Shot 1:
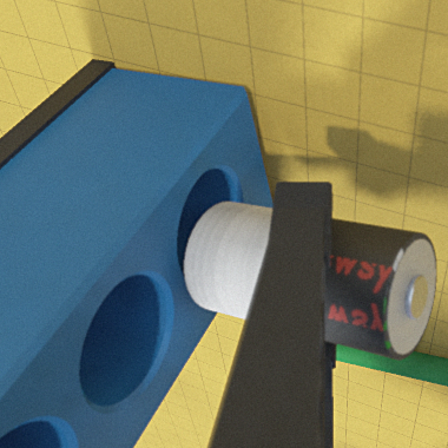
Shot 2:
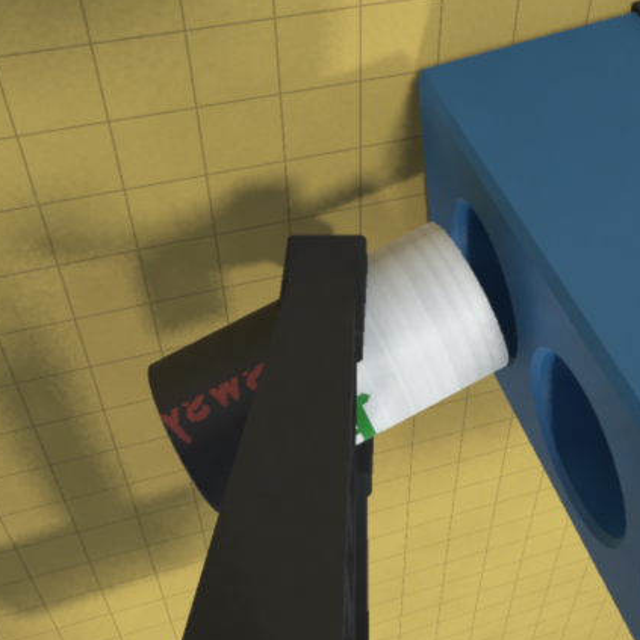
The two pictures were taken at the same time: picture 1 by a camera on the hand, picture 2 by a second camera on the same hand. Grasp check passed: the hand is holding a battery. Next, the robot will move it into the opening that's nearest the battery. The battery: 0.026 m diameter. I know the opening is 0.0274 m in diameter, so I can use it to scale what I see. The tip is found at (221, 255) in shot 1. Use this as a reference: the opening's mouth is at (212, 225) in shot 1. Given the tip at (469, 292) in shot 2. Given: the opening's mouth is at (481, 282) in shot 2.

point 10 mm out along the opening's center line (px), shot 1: (249, 233)
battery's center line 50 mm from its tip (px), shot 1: (413, 296)
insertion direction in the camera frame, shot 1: [-0.93, -0.18, 0.32]
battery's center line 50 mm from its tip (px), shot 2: (186, 439)
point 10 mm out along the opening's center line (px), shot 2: (425, 299)
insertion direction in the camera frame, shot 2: [0.95, -0.29, 0.15]
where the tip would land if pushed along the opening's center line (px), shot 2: (492, 285)
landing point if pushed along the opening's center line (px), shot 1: (207, 251)
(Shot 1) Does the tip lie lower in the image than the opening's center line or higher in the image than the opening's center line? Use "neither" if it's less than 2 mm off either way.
lower
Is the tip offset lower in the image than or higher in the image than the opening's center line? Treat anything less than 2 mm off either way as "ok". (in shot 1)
lower
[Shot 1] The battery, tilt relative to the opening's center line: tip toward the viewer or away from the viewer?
away
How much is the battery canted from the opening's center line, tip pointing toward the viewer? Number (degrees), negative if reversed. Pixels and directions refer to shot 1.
-10.5
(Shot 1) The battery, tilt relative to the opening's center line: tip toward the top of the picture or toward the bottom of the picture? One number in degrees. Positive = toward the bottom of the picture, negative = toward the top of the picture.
1.2
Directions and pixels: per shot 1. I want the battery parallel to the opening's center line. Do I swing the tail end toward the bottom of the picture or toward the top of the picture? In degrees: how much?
down, 1.2°
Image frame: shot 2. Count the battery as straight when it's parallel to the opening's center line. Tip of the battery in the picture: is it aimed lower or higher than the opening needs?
higher
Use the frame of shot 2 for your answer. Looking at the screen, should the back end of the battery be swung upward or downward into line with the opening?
upward
